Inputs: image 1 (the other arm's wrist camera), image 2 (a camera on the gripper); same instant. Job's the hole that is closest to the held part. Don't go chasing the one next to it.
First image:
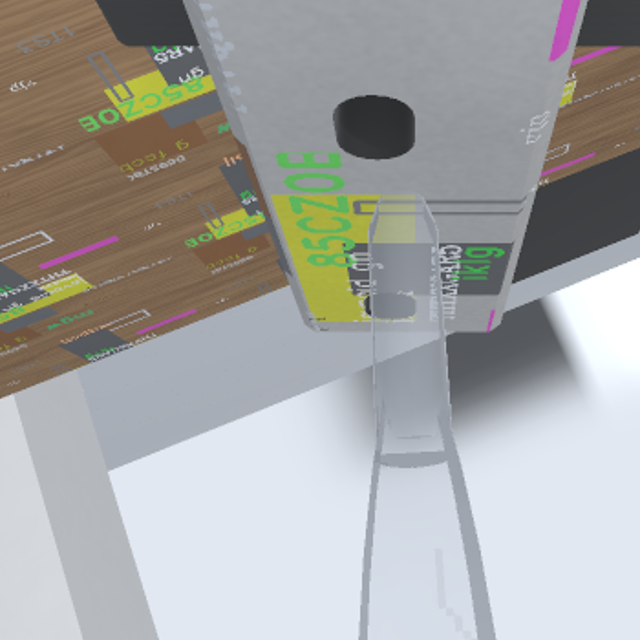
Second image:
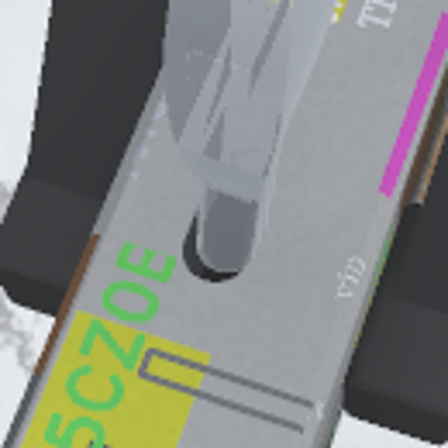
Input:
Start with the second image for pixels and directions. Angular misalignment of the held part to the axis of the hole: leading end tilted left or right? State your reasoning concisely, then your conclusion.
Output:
Leading end at (232,241)
30 mm back along its center line: (253,52)
If it were straight, that would be at (216,72)
The difference has a component of 39.0 px right
At about 16.11 px/mm, that's 39.0 / 16.11 = 2.4 mm
Its back end leans asin(2.4 / 30) = 5° that way, so its leading end points left
=> Left

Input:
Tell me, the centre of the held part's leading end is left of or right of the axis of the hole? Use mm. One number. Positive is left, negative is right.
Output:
-0.7

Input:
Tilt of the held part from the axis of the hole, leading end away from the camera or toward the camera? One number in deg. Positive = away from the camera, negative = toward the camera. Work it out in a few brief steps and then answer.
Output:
If it were straight, the held part would be seen about 21° from end-on
It's seen about 23° from end-on
Its back end leans 23 - 21 = 2° away from the camera, so its leading end points toward the camera
=> -2

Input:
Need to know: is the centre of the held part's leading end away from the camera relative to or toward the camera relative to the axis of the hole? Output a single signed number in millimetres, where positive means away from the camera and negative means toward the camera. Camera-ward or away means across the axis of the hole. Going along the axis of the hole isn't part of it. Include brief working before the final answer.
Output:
The second image: leading end at (232,241), hole at (222,234)
The first image: leading end at (400,209), hole at (374,129)
Let g be the gap along the axis, d the offset away from the second image's camera, and s the offset to the right in the second image
s ≈ 0.7 mm
In the second image it looks -0.6 mm out along the axis: 0.35 g + 0.93 d - 0.01 s = -0.6
In the first image it looks 5.3 mm out along the axis: 0.86 g - 0.45 d - 0.25 s = 5.3
Solving: g = 5.0 mm, d = -2.5 mm
=> -2.5

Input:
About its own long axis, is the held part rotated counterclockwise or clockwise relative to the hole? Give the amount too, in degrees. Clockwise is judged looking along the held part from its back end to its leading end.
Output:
Clockwise, 1°
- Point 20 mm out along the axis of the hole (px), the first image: (369,416)
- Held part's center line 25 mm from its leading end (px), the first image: (421,587)
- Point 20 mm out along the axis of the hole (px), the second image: (211,135)
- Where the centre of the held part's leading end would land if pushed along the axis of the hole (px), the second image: (234,263)
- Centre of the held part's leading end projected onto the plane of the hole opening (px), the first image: (401,144)

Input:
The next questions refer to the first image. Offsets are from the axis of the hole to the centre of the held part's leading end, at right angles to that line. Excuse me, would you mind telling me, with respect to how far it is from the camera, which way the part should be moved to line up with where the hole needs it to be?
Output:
Nearer the camera

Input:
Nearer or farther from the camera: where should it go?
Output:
nearer
